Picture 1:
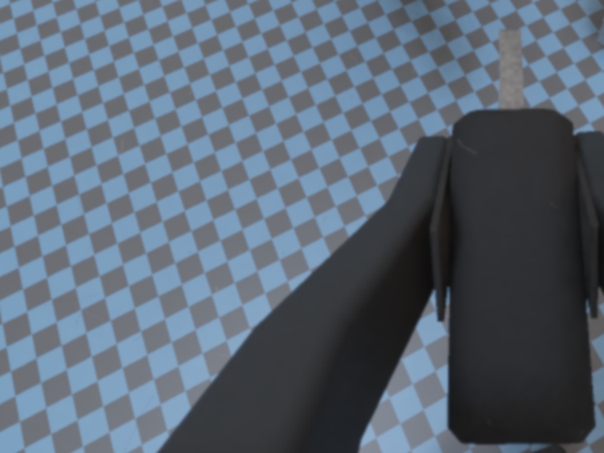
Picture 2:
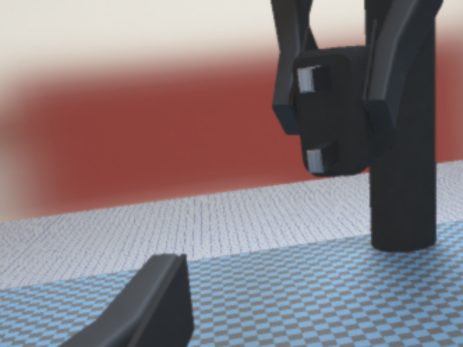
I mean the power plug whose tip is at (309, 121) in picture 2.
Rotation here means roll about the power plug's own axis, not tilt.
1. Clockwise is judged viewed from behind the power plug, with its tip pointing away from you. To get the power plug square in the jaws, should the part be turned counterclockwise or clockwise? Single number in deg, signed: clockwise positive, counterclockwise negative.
-2
